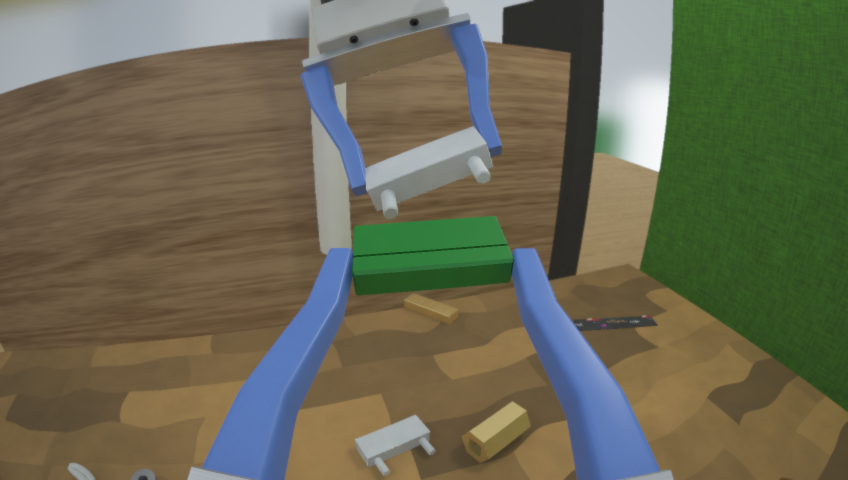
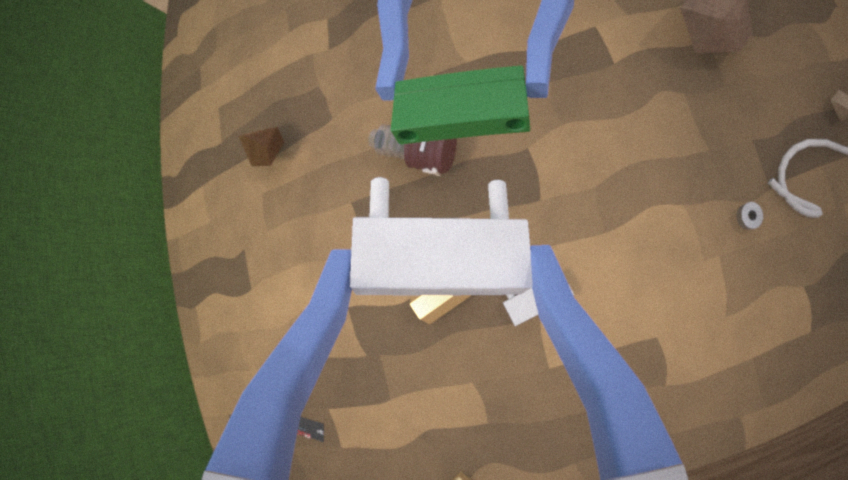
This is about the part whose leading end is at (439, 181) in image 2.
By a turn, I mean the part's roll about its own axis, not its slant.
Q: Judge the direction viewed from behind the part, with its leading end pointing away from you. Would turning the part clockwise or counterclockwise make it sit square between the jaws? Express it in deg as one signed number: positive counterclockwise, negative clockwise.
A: 6
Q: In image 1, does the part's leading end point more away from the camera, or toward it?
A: toward
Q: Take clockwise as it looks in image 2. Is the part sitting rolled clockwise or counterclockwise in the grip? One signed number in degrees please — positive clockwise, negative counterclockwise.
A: 6
